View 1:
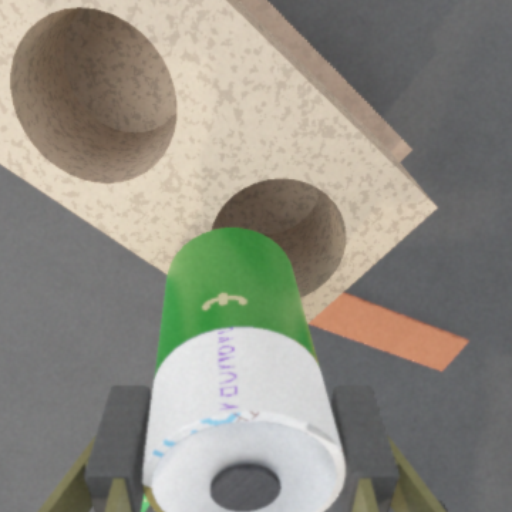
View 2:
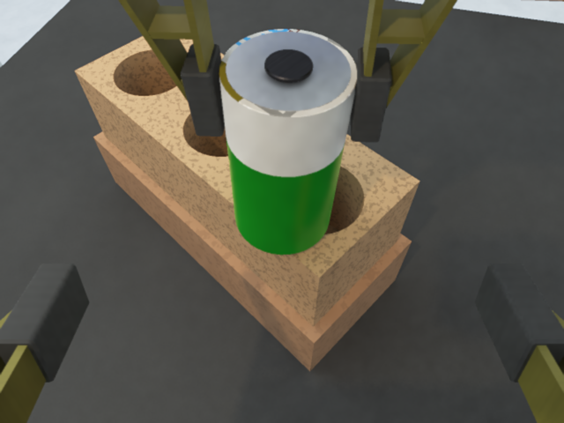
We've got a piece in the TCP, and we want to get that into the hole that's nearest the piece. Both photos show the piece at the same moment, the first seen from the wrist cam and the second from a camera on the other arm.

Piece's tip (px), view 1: [230, 285]
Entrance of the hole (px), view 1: [277, 245]
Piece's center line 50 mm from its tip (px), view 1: [241, 433]
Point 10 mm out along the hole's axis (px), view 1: [281, 265]
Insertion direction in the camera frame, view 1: [-0.02, -0.59, 0.80]
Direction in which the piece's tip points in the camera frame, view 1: [-0.06, -0.60, 0.80]
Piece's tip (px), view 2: [282, 214]
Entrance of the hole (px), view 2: [317, 195]
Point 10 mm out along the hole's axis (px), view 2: [318, 177]
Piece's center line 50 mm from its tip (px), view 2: [287, 103]
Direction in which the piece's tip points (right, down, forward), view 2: [-0.02, 0.58, 0.82]
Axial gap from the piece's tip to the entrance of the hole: 2 mm
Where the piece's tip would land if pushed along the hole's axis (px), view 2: [282, 217]
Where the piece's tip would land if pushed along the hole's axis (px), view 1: [230, 282]
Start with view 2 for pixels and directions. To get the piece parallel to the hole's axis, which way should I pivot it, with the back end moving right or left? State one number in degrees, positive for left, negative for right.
2.0
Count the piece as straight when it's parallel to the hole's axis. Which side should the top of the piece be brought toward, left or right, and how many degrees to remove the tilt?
Left, 2.0°
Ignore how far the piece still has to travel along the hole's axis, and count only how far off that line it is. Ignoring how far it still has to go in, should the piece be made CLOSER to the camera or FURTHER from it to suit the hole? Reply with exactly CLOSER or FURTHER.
FURTHER
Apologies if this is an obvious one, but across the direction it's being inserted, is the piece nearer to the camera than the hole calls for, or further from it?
nearer
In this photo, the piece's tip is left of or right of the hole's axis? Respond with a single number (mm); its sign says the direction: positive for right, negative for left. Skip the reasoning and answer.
-12
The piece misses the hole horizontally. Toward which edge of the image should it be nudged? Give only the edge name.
right
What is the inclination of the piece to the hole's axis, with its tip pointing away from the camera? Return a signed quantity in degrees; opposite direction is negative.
0.3
